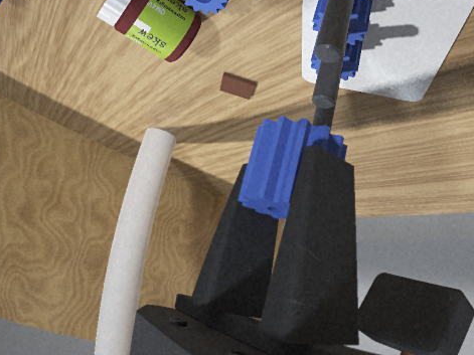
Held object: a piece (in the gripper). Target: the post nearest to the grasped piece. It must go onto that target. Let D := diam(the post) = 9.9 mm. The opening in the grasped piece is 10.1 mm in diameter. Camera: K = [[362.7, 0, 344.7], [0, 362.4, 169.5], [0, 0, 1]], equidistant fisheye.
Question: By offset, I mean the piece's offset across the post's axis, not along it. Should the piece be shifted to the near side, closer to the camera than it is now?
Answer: No
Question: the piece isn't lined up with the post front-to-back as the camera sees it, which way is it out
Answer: forward, toward the camera
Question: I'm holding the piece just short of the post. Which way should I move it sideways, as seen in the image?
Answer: Right.
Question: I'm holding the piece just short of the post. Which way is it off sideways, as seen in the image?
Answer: Left.
